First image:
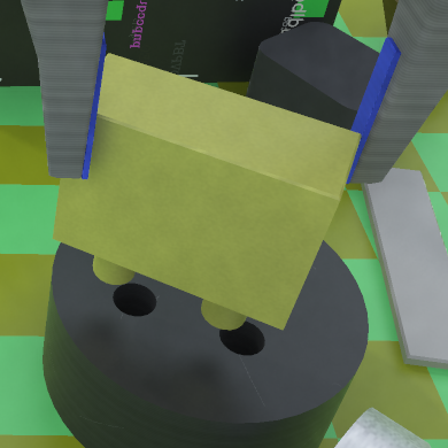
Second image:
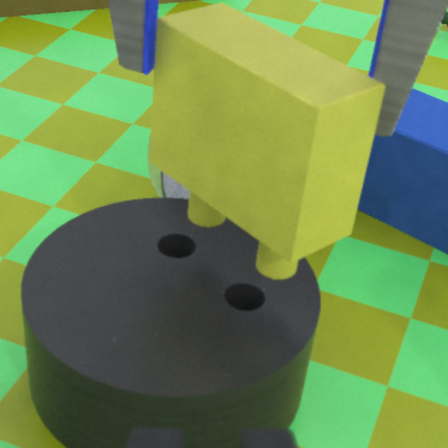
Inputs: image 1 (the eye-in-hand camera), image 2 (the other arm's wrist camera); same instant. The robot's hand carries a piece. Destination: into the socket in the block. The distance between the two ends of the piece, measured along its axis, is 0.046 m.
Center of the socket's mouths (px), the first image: (187, 318)
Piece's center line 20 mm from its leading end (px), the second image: (250, 166)
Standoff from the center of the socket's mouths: 10 mm
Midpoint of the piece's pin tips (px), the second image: (239, 242)
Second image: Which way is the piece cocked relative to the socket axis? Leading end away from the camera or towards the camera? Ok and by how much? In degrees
2.4° towards
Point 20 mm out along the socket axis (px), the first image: (205, 253)
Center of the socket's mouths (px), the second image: (209, 270)
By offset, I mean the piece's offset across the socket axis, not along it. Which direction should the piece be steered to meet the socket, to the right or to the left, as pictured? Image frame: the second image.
It should be steered to the left.
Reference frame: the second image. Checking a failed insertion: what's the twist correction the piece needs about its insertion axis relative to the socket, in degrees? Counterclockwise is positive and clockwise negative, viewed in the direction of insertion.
2.5°
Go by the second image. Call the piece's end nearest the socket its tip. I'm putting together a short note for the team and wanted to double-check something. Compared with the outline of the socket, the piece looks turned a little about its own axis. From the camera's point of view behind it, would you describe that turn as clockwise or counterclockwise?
Clockwise
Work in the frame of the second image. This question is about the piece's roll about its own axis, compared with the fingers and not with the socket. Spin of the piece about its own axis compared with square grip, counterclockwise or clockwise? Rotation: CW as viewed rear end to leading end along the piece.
Clockwise
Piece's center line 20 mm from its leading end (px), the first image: (185, 225)
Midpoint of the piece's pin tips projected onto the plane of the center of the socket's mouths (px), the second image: (235, 275)
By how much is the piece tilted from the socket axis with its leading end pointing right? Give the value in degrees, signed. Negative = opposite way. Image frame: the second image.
-0.4
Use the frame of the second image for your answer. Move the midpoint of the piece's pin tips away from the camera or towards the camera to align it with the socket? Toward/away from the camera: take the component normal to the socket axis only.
Away
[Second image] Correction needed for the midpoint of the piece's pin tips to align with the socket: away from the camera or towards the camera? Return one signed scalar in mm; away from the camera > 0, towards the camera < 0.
+1
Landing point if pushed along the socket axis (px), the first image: (159, 322)
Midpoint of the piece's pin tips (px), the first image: (167, 291)
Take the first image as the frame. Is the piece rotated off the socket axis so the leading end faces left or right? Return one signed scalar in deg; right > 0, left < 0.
-1.1
